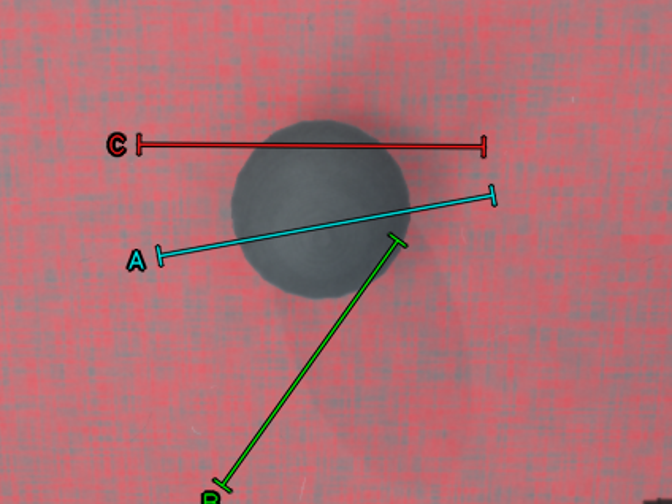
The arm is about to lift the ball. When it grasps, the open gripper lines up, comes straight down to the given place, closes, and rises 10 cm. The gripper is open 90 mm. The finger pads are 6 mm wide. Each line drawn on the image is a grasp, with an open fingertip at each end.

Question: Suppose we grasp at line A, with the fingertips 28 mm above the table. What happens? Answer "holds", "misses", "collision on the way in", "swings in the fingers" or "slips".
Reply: holds
